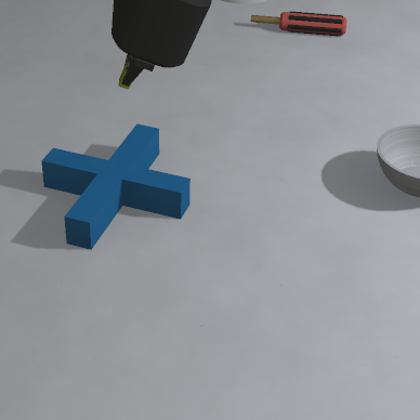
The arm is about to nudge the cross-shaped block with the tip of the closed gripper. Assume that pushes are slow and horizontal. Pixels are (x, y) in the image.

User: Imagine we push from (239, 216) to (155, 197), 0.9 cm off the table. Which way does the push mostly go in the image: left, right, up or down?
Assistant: left

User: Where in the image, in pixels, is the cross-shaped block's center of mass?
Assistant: (115, 182)

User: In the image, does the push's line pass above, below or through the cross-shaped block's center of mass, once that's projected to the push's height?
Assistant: Through it

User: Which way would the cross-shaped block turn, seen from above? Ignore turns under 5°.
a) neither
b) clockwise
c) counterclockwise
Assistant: a
